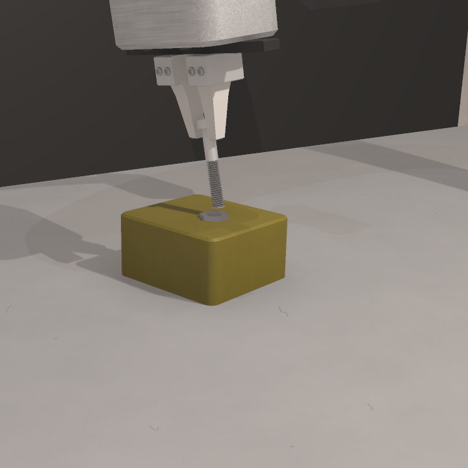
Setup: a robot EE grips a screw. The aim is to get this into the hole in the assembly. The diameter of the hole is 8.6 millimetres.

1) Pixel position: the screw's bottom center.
(218,207)
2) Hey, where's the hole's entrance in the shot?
(214,214)
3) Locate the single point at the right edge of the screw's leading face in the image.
(224,206)
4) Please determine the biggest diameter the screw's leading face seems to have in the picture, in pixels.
12 px
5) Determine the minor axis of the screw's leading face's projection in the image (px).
1 px
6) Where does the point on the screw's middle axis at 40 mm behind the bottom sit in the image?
(209,142)
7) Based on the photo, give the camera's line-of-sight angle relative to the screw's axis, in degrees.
85°
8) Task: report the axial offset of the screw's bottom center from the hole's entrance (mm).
4 mm
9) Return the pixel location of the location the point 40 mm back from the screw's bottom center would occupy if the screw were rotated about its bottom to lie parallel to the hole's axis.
(219,142)
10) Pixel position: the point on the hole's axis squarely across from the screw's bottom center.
(214,208)
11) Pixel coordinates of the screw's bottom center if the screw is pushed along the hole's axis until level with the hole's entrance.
(218,213)
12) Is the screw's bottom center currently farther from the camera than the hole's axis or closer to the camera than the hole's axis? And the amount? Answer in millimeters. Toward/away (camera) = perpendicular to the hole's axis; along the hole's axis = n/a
Unclear from this view: probably between 0 mm and 10 mm farther. I'd look again from closer, or from another side.
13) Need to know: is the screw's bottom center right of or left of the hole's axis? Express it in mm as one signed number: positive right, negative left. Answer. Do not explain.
+3
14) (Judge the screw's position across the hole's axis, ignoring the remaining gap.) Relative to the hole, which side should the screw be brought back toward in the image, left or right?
Left
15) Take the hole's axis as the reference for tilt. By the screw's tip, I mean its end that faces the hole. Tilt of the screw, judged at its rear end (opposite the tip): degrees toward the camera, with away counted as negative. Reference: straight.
-10°
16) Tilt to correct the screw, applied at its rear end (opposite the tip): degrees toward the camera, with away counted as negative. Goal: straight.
10°
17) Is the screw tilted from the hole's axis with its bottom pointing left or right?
right
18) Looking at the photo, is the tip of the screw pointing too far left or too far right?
It's pointing too far right.
